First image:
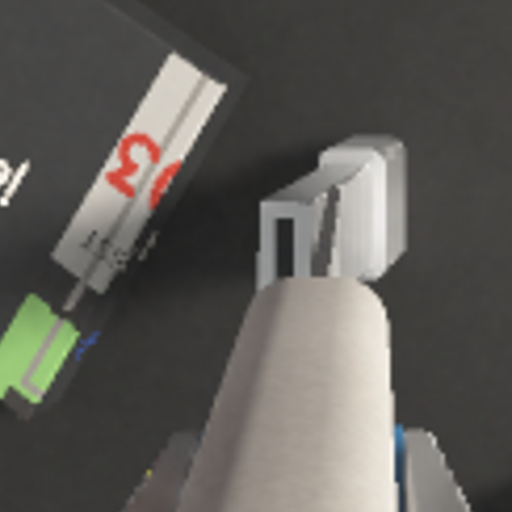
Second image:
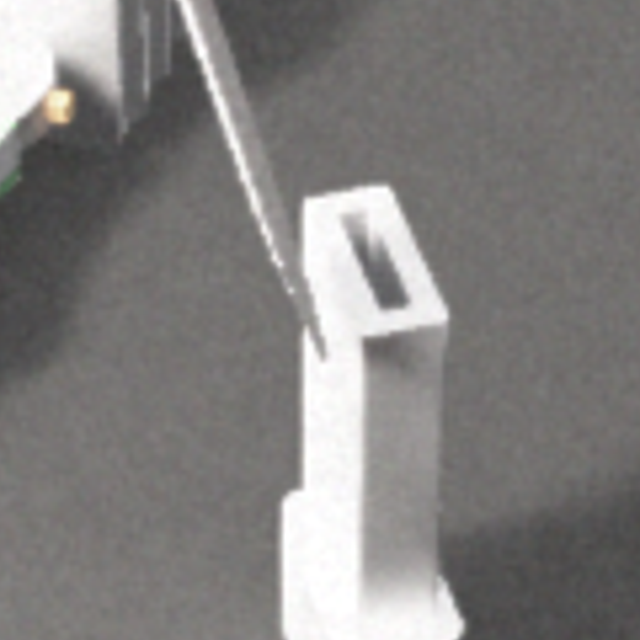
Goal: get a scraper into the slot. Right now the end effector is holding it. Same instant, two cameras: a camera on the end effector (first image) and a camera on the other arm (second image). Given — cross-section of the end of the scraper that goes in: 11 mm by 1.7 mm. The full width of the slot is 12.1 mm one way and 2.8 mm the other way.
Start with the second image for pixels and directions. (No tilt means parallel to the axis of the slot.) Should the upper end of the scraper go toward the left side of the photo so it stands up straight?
No
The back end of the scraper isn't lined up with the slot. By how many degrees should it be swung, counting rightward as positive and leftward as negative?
+13°
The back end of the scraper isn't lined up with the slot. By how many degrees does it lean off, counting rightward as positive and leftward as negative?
-13°
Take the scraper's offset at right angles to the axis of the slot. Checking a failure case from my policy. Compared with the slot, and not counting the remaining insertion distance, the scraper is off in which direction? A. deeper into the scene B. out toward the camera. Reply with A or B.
B
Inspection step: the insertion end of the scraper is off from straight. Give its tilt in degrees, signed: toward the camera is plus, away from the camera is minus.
-4°
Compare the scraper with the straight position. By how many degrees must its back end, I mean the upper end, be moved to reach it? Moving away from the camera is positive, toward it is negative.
+4°
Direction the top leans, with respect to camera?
Toward the camera.
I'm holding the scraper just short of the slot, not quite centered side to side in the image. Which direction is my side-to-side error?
Leftward.
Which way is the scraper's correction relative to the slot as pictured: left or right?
Right
